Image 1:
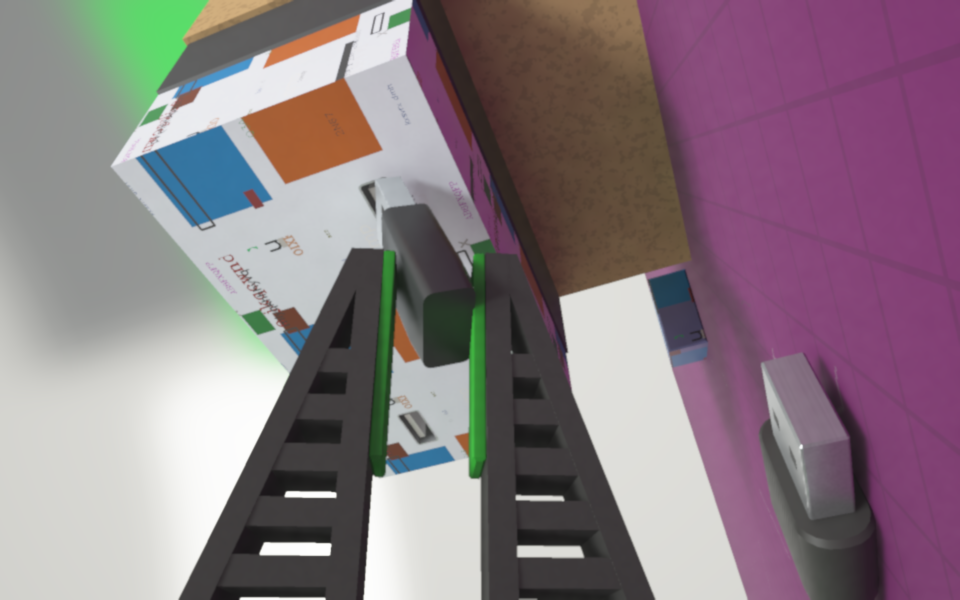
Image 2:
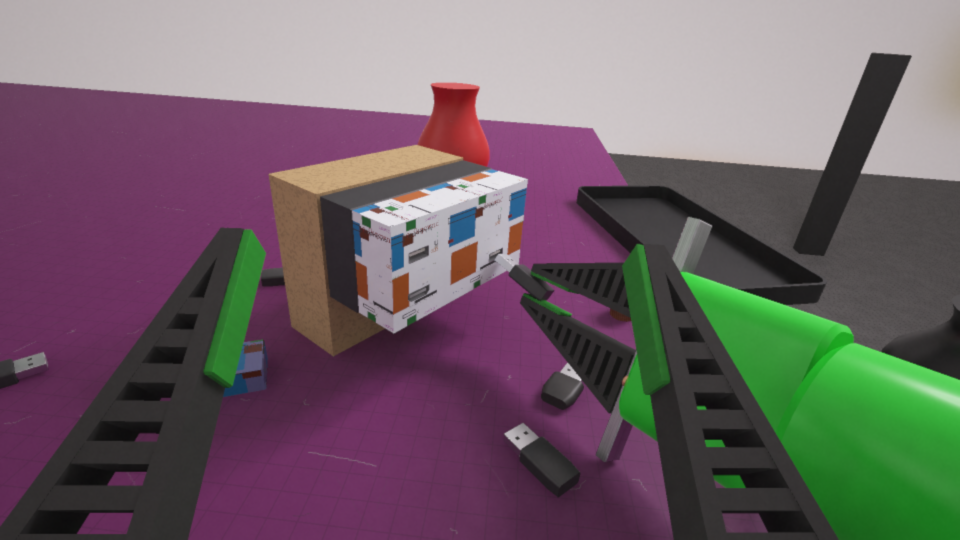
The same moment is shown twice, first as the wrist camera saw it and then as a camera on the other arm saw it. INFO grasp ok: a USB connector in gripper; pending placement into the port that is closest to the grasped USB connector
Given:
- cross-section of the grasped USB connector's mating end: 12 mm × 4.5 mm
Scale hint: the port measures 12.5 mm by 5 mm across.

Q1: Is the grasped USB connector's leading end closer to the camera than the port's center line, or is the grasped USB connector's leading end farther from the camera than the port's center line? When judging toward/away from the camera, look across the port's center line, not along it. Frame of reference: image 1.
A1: Closer
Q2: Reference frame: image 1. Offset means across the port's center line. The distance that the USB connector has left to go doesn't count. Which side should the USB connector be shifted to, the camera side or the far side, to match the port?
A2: The far side, 2.1 mm.
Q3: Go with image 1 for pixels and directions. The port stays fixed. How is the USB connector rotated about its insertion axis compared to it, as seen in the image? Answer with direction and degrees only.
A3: clockwise 24 degrees
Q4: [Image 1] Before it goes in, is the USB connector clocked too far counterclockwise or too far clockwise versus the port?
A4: clockwise
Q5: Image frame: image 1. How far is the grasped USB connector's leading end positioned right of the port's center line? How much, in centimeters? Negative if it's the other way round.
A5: 0.01
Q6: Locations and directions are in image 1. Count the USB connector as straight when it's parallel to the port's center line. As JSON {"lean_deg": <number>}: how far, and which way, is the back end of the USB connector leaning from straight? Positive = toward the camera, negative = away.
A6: {"lean_deg": 9}
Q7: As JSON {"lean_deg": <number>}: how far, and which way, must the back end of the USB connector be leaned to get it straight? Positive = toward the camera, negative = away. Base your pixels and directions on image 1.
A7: {"lean_deg": -9}
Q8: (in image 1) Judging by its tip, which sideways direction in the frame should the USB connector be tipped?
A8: Right
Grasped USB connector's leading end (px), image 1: (388, 208)
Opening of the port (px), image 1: (388, 209)
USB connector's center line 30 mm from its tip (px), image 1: (437, 306)
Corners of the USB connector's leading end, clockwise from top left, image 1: (374, 178), (400, 175), (401, 235), (377, 239)
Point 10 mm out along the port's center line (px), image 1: (383, 244)
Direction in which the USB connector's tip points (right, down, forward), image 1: [-0.33, -0.57, 0.75]
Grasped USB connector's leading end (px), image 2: (500, 257)
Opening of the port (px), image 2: (495, 255)
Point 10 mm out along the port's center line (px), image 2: (510, 260)
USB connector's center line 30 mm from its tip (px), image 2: (539, 289)
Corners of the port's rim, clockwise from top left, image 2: (489, 254), (502, 247), (502, 255), (488, 262)
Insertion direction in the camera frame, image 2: [-0.77, -0.33, 0.54]
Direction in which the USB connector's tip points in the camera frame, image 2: [-0.70, -0.61, 0.37]
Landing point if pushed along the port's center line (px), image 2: (497, 255)
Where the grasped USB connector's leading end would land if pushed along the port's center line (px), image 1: (389, 200)
